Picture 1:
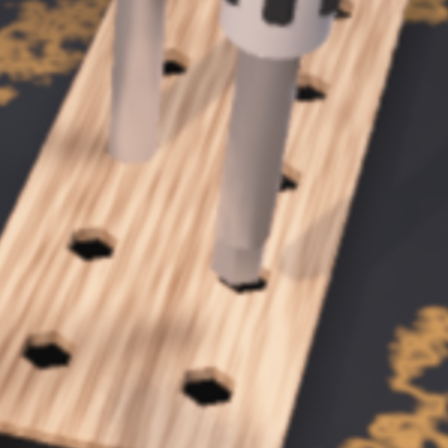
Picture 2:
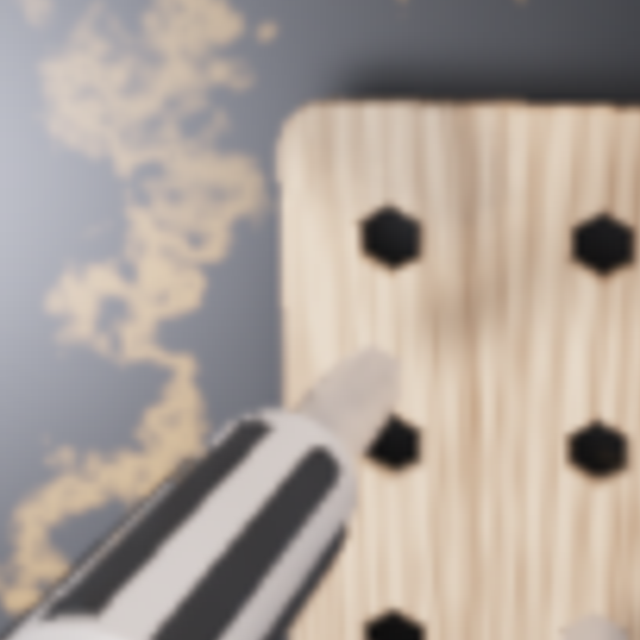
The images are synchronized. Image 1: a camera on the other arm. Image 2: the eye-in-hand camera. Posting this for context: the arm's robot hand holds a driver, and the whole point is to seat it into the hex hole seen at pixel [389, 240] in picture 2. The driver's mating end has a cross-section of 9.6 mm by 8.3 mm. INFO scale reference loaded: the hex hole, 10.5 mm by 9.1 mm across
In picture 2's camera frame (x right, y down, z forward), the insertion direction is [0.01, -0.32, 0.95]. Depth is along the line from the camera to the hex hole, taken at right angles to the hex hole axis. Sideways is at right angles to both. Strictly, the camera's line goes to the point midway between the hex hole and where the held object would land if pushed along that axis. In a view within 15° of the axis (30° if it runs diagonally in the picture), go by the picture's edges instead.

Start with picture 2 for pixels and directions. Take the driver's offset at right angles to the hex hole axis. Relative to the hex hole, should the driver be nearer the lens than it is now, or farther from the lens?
Nearer

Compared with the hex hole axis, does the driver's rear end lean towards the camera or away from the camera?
Towards

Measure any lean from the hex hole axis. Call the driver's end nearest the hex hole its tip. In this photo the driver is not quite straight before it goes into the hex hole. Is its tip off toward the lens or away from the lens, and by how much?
Away from the lens, 4°

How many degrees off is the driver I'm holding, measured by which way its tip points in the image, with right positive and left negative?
4°

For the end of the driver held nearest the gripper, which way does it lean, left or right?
left

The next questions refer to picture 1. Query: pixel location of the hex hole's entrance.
(207, 386)

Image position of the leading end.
(236, 267)

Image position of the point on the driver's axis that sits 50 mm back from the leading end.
(271, 50)

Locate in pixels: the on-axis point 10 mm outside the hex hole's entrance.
(212, 345)

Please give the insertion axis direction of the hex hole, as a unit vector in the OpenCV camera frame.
[0.02, 0.73, 0.68]

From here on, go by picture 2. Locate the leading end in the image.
(371, 377)

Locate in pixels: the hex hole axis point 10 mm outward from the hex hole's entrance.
(379, 258)

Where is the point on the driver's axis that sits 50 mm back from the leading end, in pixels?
(290, 474)

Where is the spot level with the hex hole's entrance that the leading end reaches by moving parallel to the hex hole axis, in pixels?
(387, 344)

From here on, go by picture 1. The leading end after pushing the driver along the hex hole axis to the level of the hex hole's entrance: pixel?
(229, 330)

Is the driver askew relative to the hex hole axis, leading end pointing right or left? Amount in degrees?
Left, 1°
